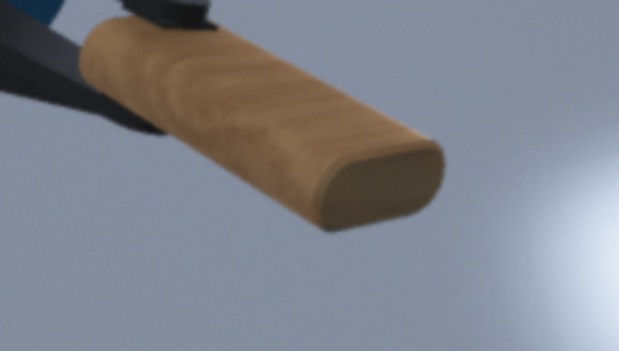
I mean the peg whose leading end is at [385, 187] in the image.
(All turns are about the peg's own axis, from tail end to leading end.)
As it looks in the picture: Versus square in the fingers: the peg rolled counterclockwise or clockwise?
counterclockwise
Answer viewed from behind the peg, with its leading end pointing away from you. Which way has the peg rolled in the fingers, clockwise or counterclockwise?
clockwise
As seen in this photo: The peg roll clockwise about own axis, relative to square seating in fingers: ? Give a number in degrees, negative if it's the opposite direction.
-6.2
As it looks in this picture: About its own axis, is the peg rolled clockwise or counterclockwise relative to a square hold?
counterclockwise
